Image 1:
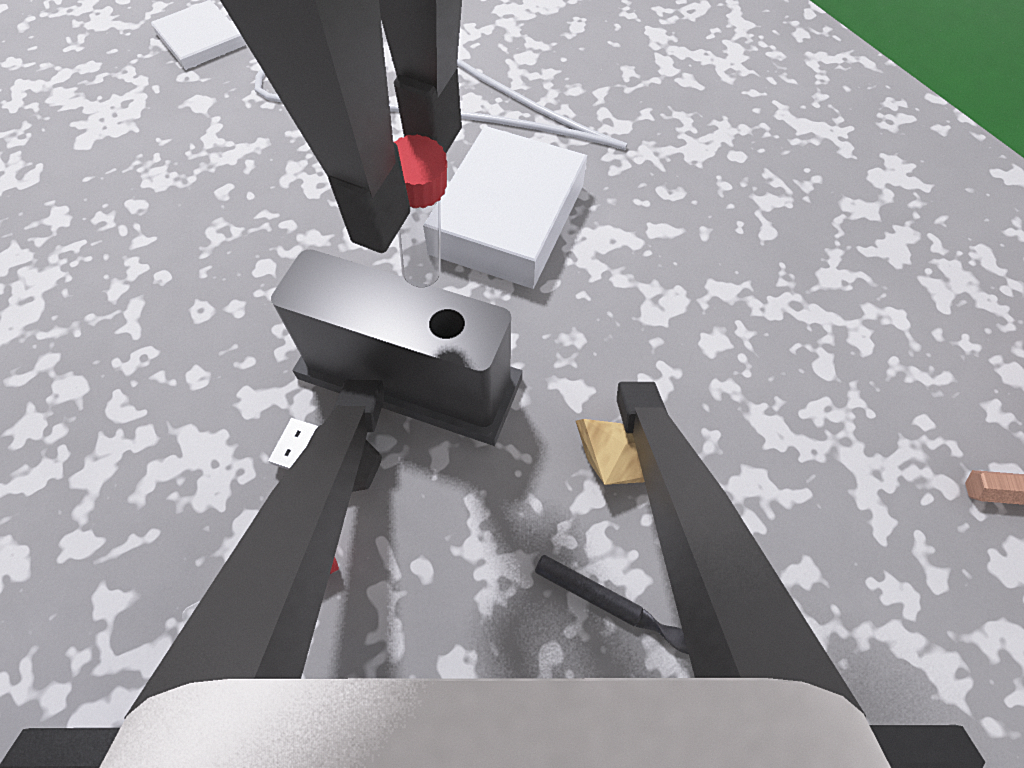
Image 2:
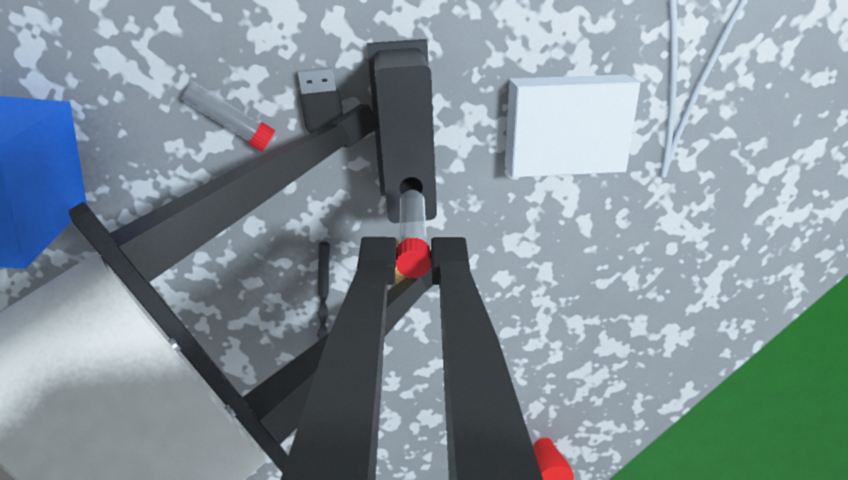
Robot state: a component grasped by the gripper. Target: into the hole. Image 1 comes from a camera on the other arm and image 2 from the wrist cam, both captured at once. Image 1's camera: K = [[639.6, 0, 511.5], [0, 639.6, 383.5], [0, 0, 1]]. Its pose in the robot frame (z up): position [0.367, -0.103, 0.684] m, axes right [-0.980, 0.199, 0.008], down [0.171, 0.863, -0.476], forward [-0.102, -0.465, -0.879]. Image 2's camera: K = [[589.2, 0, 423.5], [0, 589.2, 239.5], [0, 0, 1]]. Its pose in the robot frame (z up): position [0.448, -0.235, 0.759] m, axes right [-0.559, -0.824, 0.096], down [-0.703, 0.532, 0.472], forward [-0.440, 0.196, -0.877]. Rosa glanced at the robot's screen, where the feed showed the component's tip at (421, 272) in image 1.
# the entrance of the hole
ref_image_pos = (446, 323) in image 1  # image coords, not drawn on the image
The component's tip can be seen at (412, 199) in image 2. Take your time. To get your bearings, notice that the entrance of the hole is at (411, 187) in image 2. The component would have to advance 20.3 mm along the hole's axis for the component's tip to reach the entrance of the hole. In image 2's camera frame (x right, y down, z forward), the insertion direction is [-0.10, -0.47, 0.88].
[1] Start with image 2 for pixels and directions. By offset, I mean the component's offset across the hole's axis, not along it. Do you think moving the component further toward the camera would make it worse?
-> Yes
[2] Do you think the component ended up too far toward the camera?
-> Yes
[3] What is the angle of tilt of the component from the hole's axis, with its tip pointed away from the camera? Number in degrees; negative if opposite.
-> -7
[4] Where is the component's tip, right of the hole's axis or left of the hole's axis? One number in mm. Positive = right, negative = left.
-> -0.5
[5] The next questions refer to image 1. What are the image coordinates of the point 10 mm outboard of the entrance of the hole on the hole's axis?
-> (443, 300)
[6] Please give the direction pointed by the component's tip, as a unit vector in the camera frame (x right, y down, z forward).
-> [-0.10, 0.37, 0.92]
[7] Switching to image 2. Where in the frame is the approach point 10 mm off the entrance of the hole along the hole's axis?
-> (413, 198)
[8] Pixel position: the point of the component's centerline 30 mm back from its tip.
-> (413, 250)
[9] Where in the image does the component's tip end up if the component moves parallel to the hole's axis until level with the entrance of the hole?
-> (408, 178)
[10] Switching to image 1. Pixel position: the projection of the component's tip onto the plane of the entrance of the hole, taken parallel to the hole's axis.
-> (430, 322)
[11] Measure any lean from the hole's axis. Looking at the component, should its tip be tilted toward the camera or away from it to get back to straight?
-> toward
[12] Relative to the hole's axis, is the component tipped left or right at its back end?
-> right
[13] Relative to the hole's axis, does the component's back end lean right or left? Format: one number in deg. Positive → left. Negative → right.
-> -4
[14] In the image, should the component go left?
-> No
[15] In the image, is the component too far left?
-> Yes
